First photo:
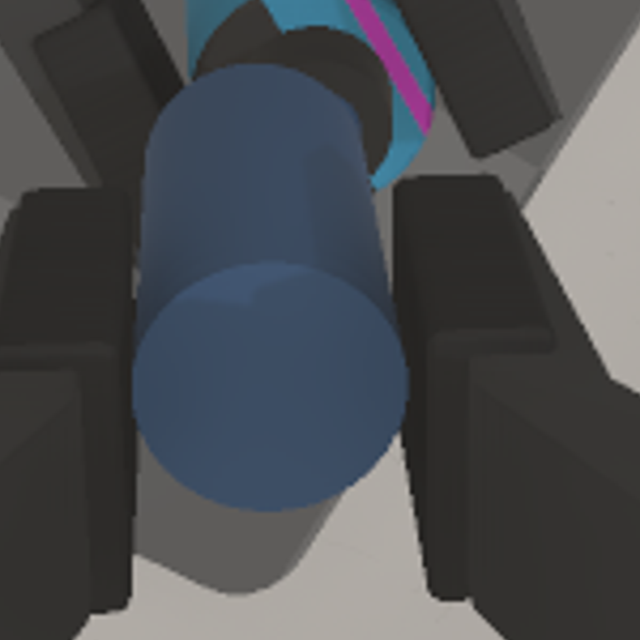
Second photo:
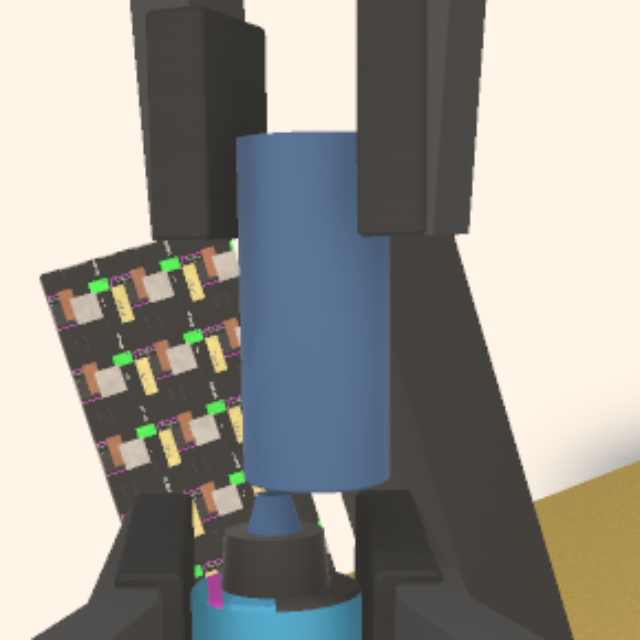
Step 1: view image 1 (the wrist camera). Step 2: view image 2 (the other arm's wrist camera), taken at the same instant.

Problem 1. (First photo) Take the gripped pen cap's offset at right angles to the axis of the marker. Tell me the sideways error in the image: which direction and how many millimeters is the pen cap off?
Left, 5.9 mm

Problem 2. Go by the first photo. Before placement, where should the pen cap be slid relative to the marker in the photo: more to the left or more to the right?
It should be slid more to the right.

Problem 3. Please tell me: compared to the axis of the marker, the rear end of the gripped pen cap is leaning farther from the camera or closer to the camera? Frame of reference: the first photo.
Closer
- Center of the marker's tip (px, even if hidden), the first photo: (323,152)
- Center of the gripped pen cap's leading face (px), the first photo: (254,166)
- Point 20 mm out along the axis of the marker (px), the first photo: (343,253)
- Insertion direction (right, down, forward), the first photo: [-0.04, -0.37, 0.93]
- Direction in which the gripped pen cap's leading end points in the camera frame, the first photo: [-0.02, -0.34, 0.94]
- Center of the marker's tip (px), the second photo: (273,493)
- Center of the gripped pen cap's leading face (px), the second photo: (316,478)
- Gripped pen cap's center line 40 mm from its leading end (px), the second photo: (312,151)
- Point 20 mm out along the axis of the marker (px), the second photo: (270,336)
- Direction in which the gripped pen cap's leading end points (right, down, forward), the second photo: [0.02, 0.98, 0.17]
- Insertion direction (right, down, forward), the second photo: [0.02, 0.99, 0.13]
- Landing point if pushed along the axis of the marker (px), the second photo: (317,495)
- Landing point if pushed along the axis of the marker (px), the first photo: (253,156)
